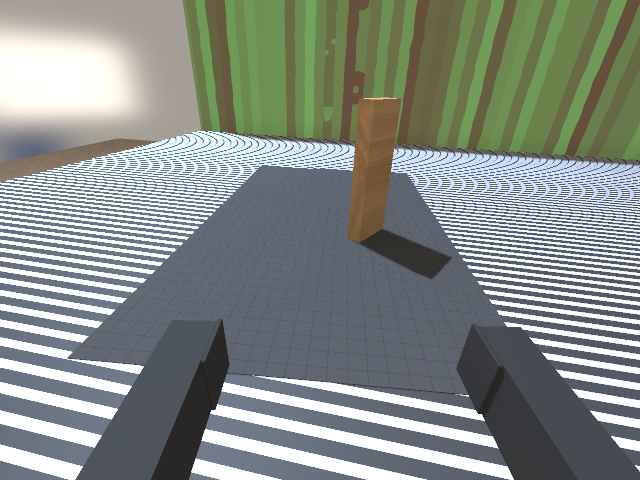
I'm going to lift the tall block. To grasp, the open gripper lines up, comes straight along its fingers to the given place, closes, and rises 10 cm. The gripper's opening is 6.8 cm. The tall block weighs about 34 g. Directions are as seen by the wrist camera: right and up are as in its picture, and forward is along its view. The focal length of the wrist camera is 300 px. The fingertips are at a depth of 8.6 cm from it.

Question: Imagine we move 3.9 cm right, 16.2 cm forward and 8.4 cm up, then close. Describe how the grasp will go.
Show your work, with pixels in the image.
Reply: Open fingertips: (335, 173) and (417, 176)
Their height above the table: 5.5 cm
Way in: clear.
The fingers overlap it by 1.7 cm from their tips.
Width at the pads: 2.2 cm
Once gripped, the pads press on it head-on.
Weight: about 34 g
Center of mass: (372, 172)
The pads can hold that.
Answer: It's held firmly, and lifts cleanly.
